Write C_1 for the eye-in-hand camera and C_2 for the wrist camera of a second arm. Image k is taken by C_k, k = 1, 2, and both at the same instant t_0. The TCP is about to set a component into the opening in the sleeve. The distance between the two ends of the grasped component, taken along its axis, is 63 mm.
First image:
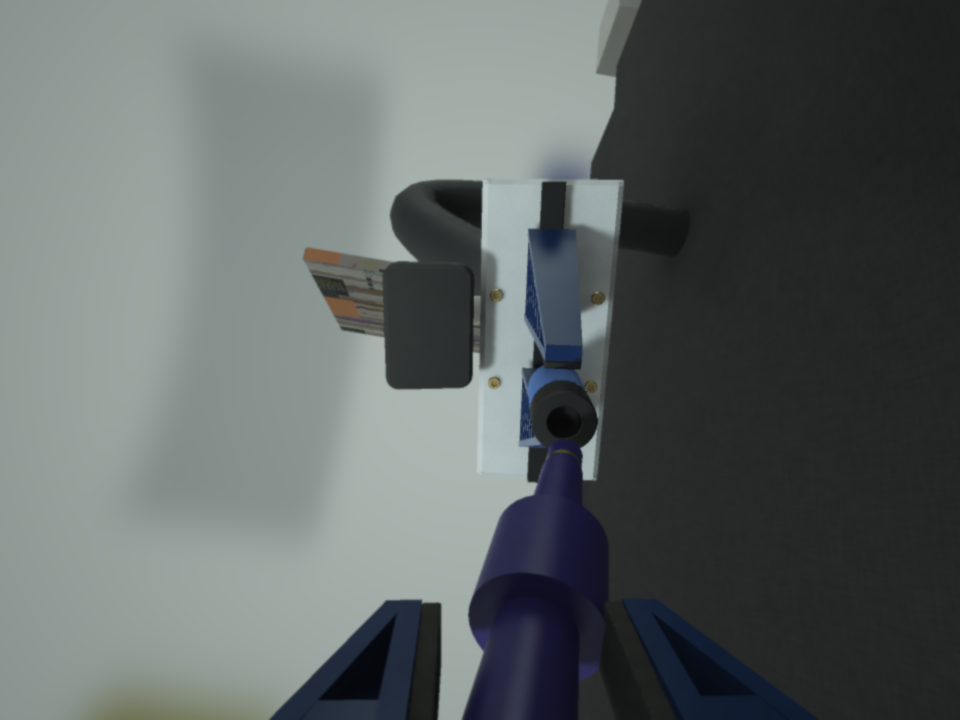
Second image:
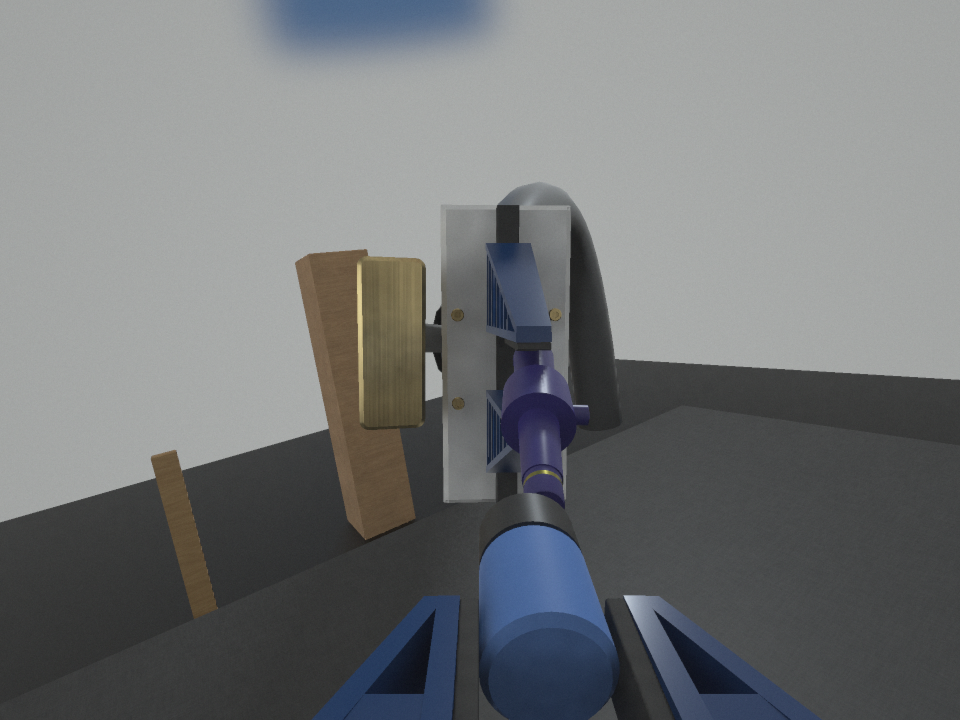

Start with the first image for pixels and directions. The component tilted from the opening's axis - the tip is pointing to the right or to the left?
right

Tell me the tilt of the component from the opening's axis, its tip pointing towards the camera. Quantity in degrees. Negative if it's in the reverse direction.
1

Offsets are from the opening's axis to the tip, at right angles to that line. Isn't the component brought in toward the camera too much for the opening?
No

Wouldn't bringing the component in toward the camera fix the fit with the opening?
Yes
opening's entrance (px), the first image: x=564, y=422
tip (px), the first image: x=565, y=454
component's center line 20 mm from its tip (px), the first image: x=554, y=518
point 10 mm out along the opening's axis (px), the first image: x=570, y=443
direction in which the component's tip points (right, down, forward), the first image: [0.25, -0.31, 0.92]
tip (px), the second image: x=544, y=507
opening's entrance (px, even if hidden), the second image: x=525, y=534
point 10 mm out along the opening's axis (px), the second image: x=520, y=499
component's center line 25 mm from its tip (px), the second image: x=538, y=427
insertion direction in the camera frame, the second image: [0.00, 0.21, -0.98]
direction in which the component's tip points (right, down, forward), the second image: [-0.08, 0.38, -0.92]
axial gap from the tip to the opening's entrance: 7.0 mm
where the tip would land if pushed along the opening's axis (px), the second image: x=551, y=532
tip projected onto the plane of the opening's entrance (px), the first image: x=561, y=439
